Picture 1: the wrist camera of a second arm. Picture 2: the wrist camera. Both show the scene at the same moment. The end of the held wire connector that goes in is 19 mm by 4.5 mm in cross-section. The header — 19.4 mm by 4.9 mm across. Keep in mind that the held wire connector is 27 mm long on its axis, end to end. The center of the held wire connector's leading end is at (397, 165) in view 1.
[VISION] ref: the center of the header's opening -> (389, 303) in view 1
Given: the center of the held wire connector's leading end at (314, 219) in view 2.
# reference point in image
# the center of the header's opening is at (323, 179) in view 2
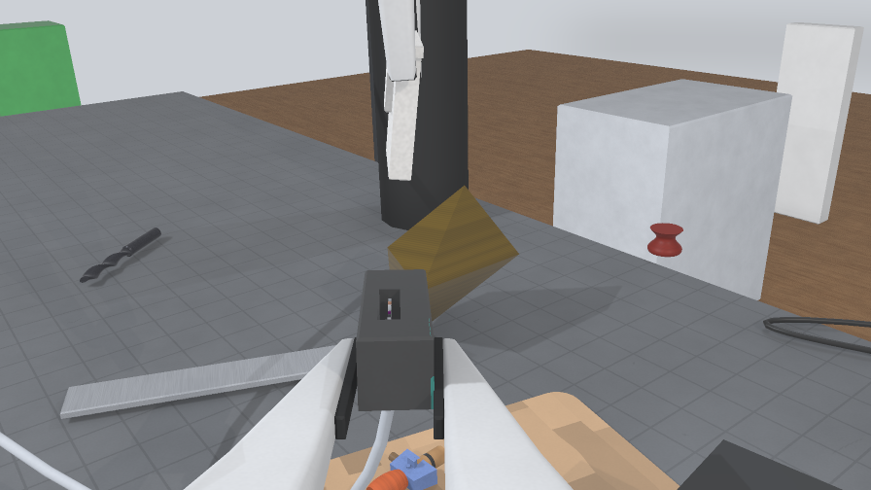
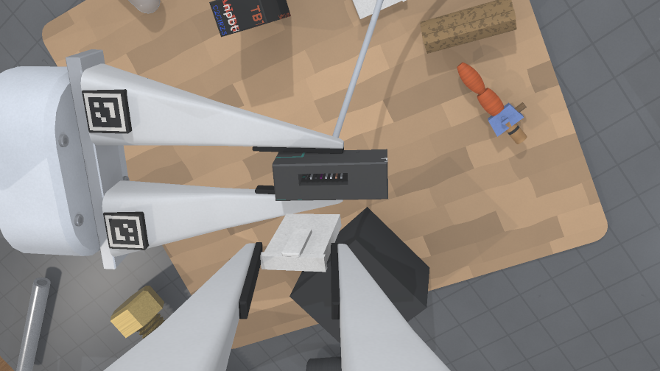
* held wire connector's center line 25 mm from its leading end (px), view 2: (293, 260)
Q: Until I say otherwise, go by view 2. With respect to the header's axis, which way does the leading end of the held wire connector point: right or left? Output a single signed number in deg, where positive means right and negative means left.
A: 6
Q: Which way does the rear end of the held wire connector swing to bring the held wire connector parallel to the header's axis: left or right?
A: right
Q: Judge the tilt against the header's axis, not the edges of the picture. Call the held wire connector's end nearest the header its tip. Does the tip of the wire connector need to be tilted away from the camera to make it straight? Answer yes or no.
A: yes
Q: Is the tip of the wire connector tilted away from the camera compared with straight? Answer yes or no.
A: no
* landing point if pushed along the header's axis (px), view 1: (399, 303)
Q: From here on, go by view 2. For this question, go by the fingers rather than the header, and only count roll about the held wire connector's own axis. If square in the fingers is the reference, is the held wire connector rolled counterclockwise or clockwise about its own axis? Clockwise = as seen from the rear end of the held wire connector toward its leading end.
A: counterclockwise
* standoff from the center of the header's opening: 31.2 mm
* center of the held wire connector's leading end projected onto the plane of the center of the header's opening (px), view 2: (323, 185)
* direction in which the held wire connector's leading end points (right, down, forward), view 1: [-0.09, 0.91, 0.41]
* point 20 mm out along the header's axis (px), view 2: (317, 199)
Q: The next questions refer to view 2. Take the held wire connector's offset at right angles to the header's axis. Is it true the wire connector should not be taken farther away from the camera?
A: Yes
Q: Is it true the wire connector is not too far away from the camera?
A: No
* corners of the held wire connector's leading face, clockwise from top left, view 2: (286, 213), (340, 213), (341, 225), (288, 224)
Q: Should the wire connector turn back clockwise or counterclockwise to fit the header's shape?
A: clockwise
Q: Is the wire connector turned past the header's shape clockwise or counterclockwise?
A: counterclockwise
